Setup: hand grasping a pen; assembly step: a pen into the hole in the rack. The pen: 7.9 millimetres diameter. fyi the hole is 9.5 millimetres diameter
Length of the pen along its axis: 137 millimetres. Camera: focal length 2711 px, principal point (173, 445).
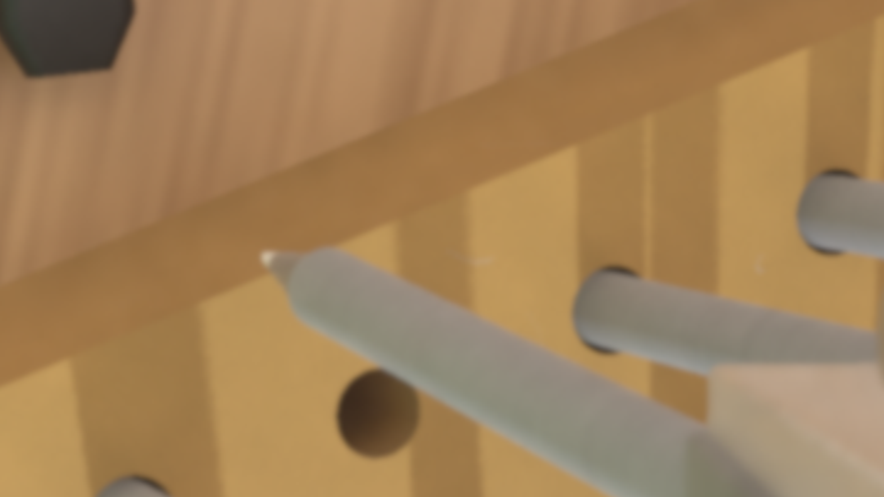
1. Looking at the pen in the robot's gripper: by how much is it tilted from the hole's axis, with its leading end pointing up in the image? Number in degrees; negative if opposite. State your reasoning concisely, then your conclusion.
Leading end at (265, 256)
50 mm back along its center line: (484, 371)
If it were straight, that would be at (485, 319)
The difference has a component of 49.2 px down in the image
At about 11.98 px/mm, that's 49.2 / 11.98 = 4.1 mm
Its rear end leans asin(4.1 / 50) = 5° that way, so its leading end points up in the image
=> 5
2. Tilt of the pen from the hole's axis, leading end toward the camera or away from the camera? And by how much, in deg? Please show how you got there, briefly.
Leading end at (265, 256)
50 mm back along its center line: (484, 371)
If it were straight, that would be at (485, 319)
The difference has a component of 16.5 px away from the camera
At about 10.65 px/mm, that's 16.5 / 10.65 = 1.5 mm
Its rear end leans asin(1.5 / 50) = 2° that way, so its leading end points toward the camera
=> toward, 2 deg
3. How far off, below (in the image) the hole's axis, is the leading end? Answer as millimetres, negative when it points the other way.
-11.4
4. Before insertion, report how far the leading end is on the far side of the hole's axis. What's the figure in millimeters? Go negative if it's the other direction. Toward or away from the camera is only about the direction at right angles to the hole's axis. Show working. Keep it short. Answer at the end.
Leading end at (265, 256), hole at (378, 413)
Gap along the axis ≈ 0.2 mm
Pushed straight in, it lands at (264, 256)
Its miss has a component of 158.8 px toward the camera
Scale that way ≈ 8.95 px/mm
Offset = 158.8 / 8.95 = 17.7 mm
=> -17.7
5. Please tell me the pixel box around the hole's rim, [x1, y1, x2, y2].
[336, 367, 420, 458]
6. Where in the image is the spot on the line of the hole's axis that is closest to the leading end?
(379, 413)
